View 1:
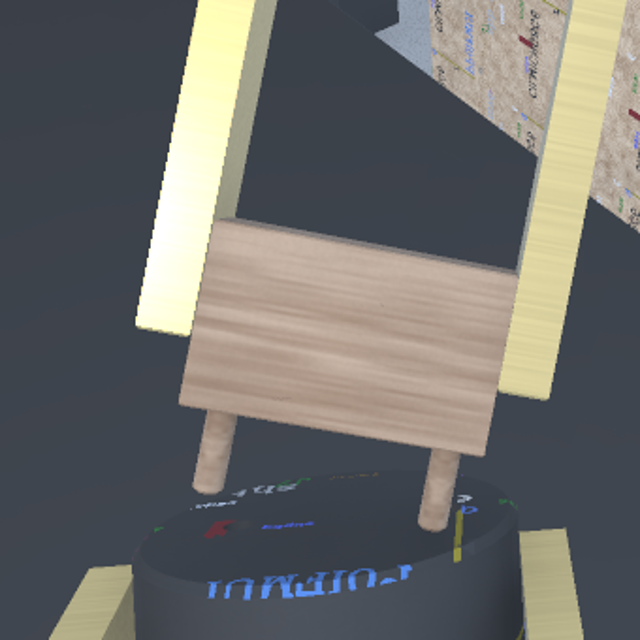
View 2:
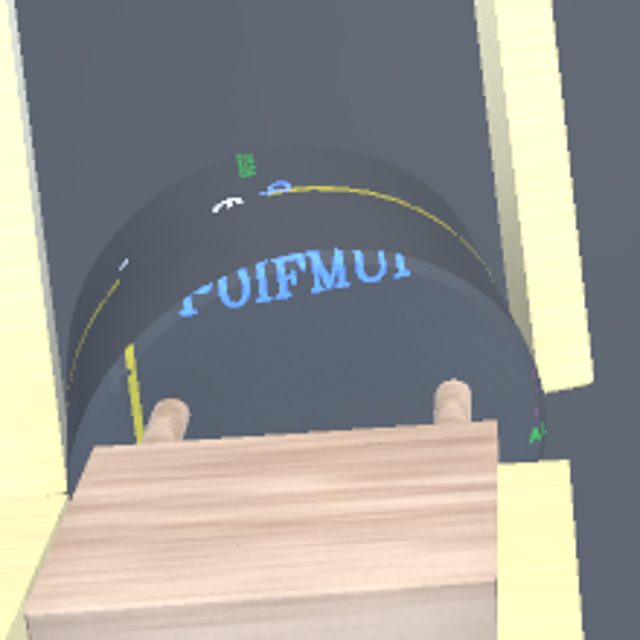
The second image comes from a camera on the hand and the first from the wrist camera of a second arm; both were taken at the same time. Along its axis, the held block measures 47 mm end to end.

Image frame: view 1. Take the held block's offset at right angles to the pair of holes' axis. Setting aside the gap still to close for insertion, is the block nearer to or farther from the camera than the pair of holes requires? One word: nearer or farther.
nearer
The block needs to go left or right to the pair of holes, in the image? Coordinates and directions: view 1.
Right
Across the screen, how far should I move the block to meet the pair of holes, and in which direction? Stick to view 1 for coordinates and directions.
4.1 mm to the right
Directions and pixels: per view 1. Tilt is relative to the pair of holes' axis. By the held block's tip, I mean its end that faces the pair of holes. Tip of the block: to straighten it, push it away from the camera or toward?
Toward
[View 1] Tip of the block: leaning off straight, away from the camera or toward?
Away
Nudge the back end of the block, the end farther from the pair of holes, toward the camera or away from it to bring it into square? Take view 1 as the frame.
Away from it
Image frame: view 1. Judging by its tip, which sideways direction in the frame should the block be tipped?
Right
